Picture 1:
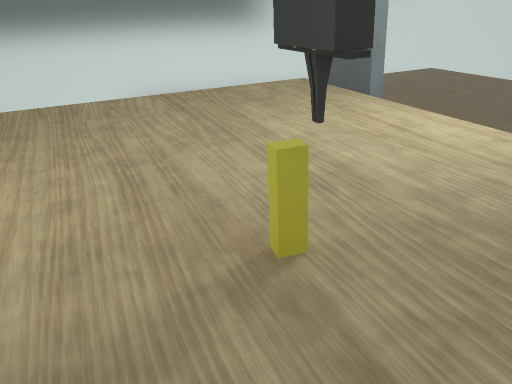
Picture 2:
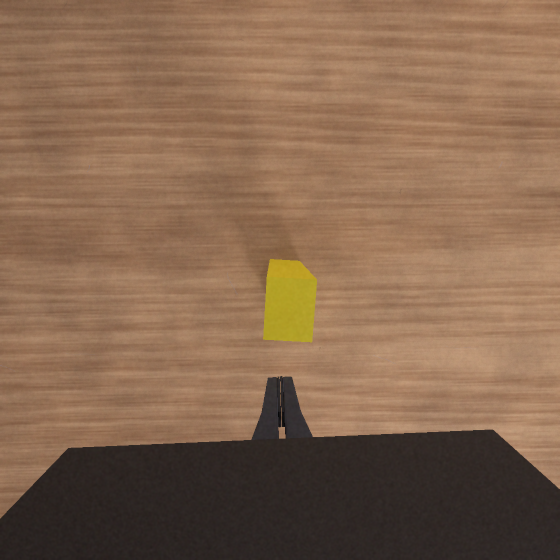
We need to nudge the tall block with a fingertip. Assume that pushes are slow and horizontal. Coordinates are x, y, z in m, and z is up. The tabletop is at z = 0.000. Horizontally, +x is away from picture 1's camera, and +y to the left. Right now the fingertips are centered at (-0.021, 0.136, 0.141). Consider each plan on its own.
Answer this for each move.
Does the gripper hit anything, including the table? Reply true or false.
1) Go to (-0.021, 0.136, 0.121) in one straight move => false
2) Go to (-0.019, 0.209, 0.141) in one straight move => false
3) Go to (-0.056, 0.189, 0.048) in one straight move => true
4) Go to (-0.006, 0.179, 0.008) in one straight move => true
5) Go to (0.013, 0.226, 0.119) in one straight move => false
